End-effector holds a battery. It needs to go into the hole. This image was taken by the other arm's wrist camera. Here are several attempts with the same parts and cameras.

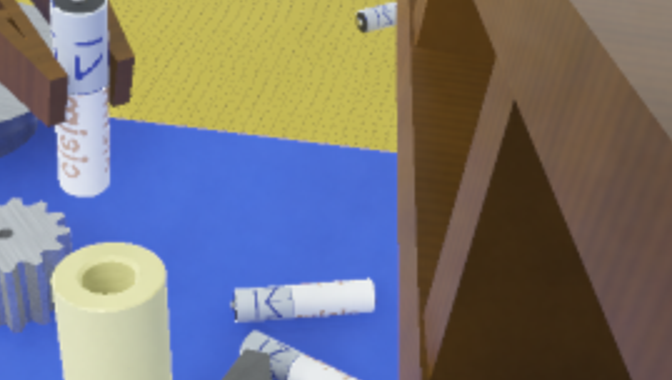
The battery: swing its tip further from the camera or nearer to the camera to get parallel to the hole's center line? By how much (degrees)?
8° nearer
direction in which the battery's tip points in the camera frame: [-0.08, 0.72, 0.68]

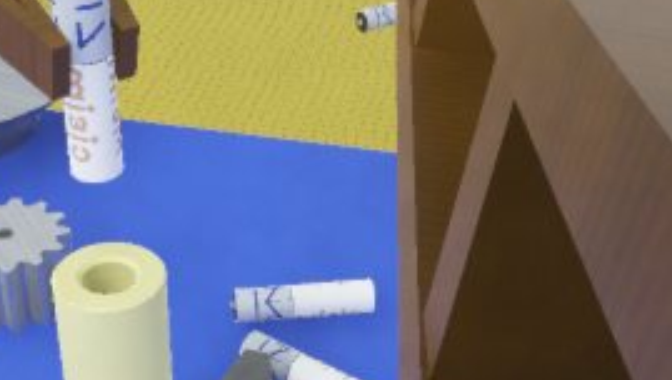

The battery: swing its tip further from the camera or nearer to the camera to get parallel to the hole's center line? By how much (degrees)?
0°
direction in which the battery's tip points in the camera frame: [0.00, 0.81, 0.58]

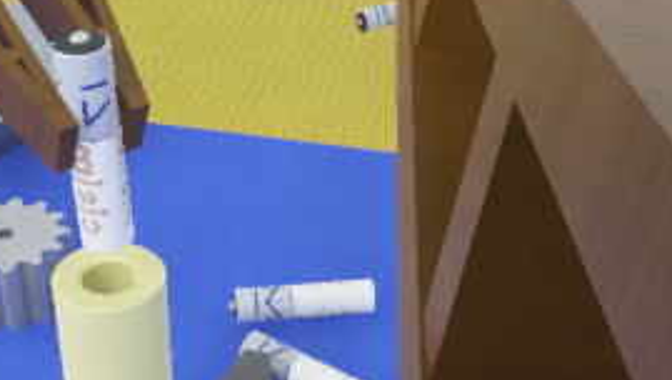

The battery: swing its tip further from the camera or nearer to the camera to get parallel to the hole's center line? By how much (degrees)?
1° nearer
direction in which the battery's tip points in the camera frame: [0.03, 0.79, 0.61]
